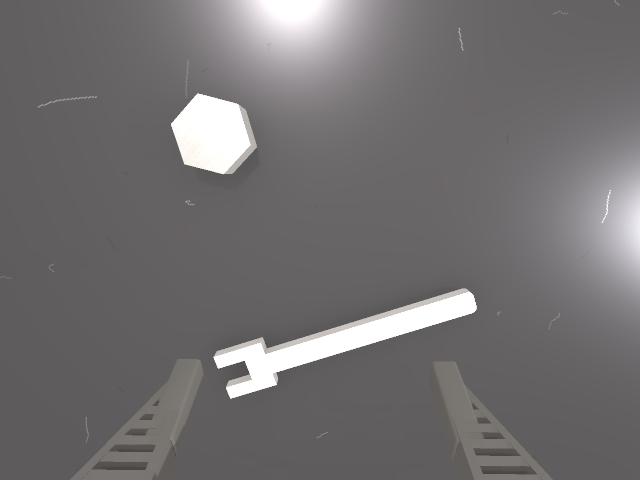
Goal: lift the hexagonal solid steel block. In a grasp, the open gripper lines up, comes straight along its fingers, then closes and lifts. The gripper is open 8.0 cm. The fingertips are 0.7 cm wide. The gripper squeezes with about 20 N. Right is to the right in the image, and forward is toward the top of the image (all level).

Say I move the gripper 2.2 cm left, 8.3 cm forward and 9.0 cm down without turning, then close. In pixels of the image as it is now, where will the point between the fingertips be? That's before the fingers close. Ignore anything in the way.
(277, 142)

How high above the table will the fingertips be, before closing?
1.5 cm

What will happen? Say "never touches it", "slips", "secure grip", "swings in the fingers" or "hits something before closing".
hits something before closing

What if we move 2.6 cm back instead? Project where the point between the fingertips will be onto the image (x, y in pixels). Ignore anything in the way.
(316, 436)

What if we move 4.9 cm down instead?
(317, 316)
